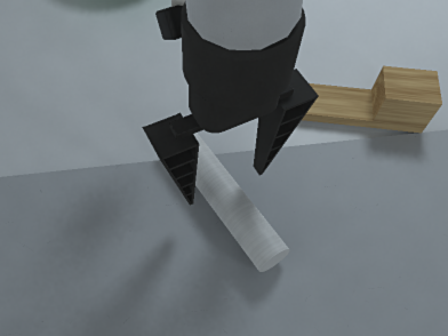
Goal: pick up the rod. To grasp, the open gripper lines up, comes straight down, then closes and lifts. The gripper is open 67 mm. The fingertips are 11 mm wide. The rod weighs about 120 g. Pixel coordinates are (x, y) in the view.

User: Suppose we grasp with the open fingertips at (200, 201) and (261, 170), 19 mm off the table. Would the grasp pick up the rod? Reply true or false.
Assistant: true
